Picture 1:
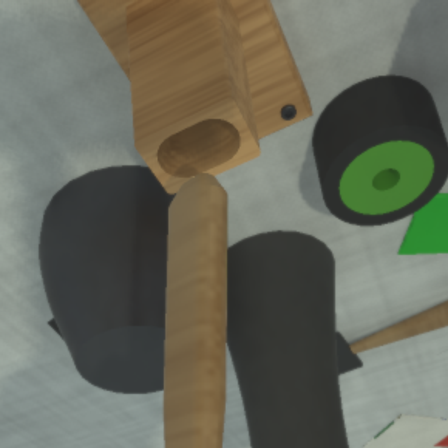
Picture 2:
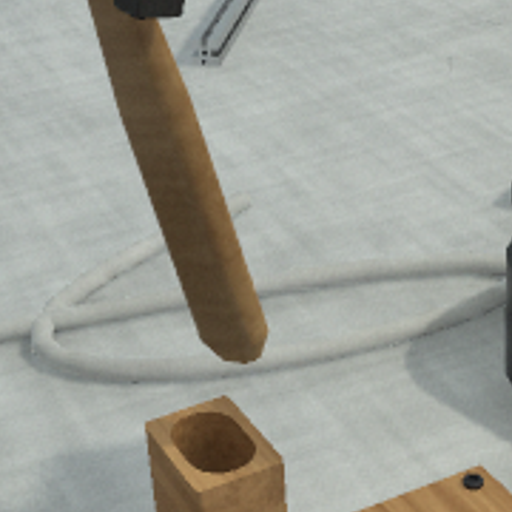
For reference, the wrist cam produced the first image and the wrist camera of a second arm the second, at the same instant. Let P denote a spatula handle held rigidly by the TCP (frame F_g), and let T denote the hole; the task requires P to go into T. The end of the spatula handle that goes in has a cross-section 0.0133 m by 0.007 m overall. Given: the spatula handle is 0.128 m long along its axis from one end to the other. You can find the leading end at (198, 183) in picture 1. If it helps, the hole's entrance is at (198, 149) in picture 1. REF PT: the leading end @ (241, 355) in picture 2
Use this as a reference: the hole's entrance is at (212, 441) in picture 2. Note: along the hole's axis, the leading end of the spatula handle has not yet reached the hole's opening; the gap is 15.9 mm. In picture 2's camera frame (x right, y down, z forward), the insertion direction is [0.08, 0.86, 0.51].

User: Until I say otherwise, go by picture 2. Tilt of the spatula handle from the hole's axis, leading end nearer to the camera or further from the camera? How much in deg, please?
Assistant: nearer, 7°
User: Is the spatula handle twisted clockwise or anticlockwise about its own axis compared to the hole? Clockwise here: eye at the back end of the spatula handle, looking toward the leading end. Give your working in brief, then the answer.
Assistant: Across its leading end, its midline runs from (232, 362) to (249, 348)
Matched to the hole, that would run from (230, 361) to (252, 349)
So it's rolled about 23° anticlockwise
=> anticlockwise
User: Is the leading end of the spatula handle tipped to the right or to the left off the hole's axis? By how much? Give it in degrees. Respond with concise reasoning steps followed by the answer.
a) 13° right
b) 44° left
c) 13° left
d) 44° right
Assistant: Leading end at (241, 355)
50 mm back along its center line: (142, 70)
If it were straight, that would be at (216, 68)
The difference has a component of 74.7 px to the left
At about 6.79 px/mm, that's 74.7 / 6.79 = 11.0 mm
Its back end leans asin(11.0 / 50) = 13° that way, so its leading end points to the right
=> a
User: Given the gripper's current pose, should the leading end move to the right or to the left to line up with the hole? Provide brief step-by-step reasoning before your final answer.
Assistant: Leading end at (241, 355), hole at (212, 441)
Gap along the axis ≈ 15.9 mm
Pushed straight in, it lands at (248, 434)
Its miss has a component of 36.1 px to the right
Scale that way ≈ 5.99 px/mm
Offset = 36.1 / 5.99 = 6.0 mm
=> left
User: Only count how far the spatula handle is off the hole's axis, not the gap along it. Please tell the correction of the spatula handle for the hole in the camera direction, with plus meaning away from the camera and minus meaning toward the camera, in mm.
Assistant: -1.0 mm
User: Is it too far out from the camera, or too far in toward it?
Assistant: Too far out from the camera, 1.0 mm.
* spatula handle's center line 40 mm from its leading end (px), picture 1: (194, 384)
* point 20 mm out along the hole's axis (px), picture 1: (207, 222)
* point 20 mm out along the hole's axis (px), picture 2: (202, 340)
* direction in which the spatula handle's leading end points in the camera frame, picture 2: [0.30, 0.87, 0.39]
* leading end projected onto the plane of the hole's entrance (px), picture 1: (191, 125)
